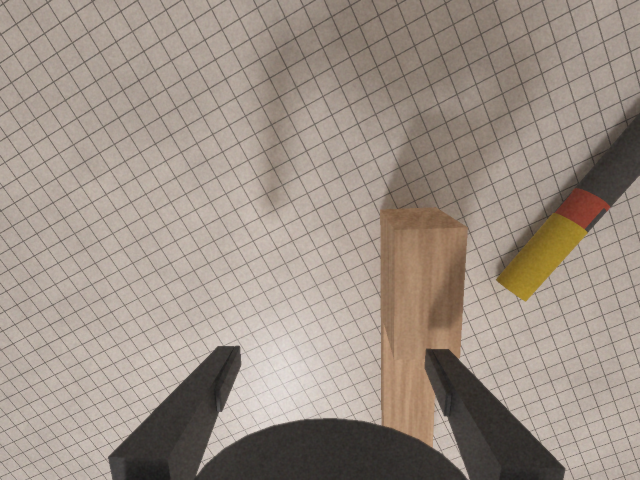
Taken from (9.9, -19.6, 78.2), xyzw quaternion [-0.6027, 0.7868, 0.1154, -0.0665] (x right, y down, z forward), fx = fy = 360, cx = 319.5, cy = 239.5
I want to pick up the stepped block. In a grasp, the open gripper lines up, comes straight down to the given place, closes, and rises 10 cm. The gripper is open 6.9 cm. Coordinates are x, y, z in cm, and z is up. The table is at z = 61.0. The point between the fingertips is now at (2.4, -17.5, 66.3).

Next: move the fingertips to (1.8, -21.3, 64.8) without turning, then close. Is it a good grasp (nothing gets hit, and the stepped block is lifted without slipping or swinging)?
Yes.
